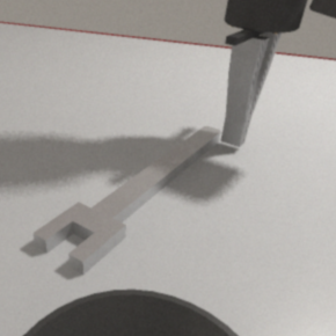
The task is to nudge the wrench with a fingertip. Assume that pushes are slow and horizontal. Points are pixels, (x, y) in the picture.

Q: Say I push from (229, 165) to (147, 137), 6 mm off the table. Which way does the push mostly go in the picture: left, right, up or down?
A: left

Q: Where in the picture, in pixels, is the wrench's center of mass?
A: (147, 183)

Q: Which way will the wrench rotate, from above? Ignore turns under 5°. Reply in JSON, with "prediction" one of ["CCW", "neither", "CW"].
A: {"prediction": "CCW"}
